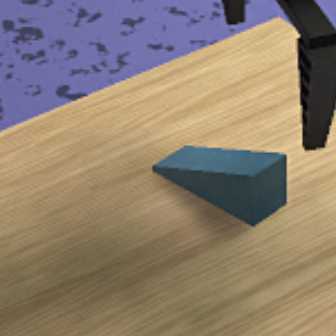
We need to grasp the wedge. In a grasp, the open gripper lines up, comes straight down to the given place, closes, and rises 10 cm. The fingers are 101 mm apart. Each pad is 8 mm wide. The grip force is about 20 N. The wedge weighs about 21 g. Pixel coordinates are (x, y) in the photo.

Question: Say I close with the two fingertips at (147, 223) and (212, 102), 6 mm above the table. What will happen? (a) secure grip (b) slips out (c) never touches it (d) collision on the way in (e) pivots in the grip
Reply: b
